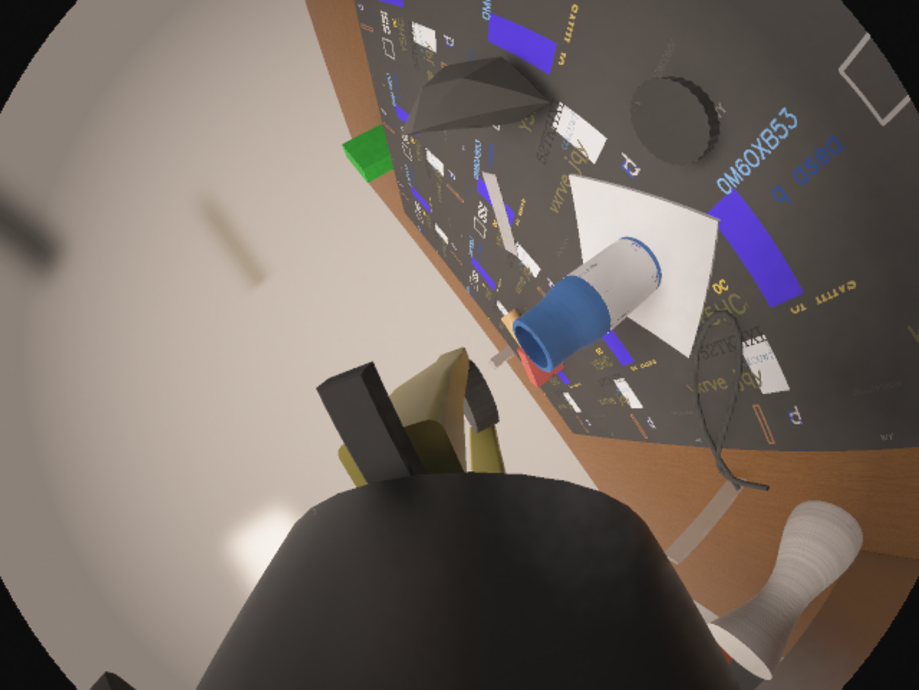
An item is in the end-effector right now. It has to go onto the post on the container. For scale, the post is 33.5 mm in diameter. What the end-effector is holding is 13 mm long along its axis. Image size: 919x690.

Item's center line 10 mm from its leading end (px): [466, 398]

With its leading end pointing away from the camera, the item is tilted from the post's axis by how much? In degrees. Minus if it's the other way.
5.1

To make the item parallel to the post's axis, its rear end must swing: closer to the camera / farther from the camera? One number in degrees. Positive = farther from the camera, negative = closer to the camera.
5.1
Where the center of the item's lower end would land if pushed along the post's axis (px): [528, 357]
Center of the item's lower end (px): [482, 391]
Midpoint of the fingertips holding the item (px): [469, 394]

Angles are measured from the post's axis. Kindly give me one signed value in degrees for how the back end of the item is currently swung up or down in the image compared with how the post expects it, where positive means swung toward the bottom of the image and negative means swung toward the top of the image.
-10.6°

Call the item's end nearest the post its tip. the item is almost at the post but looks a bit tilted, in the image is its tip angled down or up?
its tip is angled down.

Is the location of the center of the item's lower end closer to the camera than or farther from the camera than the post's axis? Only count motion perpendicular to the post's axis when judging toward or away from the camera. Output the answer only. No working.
Farther
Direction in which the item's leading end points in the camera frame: [0.90, -0.39, 0.18]
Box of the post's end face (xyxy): [512, 322, 550, 371]
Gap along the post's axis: 33.2 mm
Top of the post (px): [531, 347]
